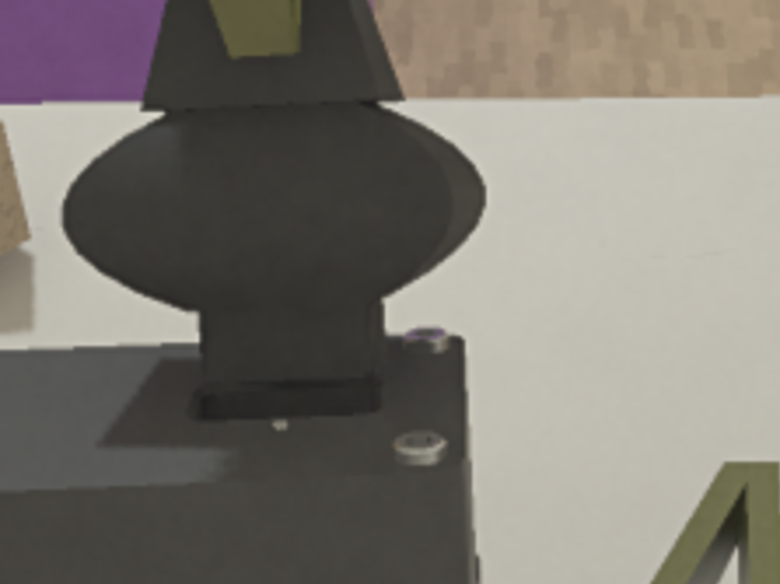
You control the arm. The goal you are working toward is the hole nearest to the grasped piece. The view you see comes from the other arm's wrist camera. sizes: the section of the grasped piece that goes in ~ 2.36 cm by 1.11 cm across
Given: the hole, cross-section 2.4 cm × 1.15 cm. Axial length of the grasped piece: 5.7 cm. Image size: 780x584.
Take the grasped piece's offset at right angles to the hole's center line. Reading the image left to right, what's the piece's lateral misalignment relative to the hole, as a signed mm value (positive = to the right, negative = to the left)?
+2 mm
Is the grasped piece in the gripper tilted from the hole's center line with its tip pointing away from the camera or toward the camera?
Toward
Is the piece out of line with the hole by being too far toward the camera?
No
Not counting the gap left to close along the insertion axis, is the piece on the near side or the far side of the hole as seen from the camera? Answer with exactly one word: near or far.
far
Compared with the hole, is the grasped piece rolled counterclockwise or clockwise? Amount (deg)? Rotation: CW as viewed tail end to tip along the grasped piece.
8 degrees clockwise
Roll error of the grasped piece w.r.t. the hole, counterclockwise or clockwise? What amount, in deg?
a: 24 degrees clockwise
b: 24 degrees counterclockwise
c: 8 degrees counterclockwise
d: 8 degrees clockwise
d
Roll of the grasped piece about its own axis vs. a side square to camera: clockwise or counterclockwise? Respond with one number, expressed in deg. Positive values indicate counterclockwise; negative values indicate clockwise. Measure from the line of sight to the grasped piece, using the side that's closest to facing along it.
-15
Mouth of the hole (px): (287, 399)
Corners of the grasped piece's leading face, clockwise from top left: (203, 383), (226, 373), (386, 367), (370, 376)
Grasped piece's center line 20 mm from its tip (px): (285, 226)
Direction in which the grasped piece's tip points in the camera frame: [0.05, 0.99, 0.14]
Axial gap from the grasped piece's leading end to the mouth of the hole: 2 mm
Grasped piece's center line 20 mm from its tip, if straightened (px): (284, 232)
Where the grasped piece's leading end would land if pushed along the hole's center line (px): (297, 390)
